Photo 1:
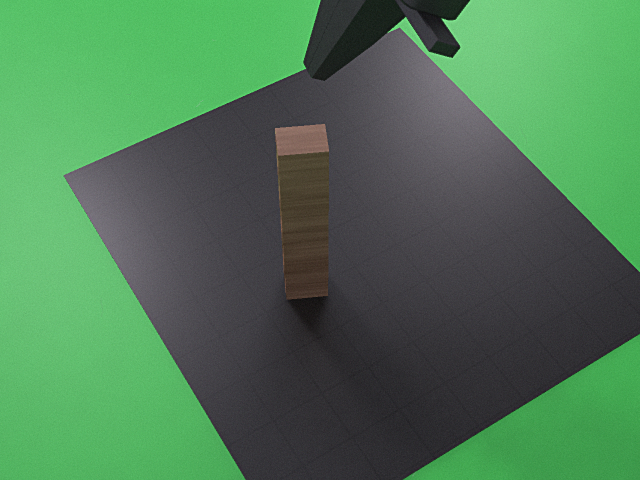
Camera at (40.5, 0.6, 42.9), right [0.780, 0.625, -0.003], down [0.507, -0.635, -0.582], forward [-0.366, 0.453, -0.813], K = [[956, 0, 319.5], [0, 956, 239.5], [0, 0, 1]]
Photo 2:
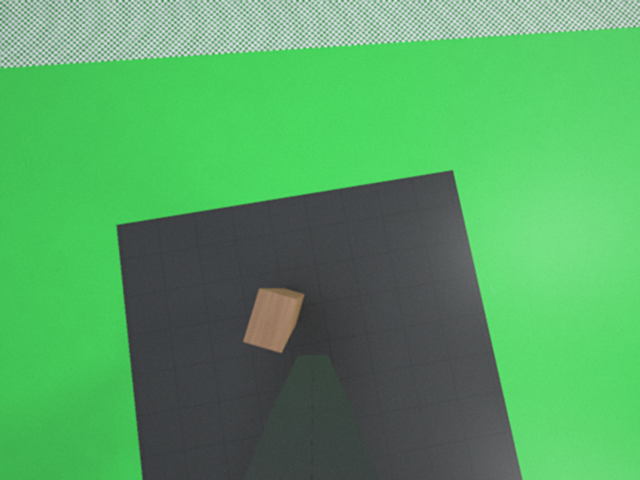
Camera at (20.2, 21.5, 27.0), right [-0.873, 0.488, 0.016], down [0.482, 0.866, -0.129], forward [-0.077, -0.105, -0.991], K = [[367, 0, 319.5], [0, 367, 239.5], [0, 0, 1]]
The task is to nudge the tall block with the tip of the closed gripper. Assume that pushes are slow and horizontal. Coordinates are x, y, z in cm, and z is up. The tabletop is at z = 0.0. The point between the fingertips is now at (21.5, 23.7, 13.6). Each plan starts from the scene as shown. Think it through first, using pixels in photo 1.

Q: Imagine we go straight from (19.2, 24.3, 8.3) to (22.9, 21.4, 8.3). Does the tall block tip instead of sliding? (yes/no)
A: Center of mass: (304, 219)
Path: (285, 123) to (305, 196)
The push is 8.3 cm up, and the edge of the base is 0.8 cm past the center of mass.
Tipping takes table friction over about 0.1, and most tables have more.
Answer: yes

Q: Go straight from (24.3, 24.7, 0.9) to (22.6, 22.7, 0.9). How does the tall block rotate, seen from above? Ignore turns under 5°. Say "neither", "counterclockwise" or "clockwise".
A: Center of mass: (304, 219)
Path: (368, 257) to (319, 265)
Looking along the push, its line passes 0.5 cm right of the center of mass.
Pushing on the right turns it counterclockwise.
Answer: counterclockwise
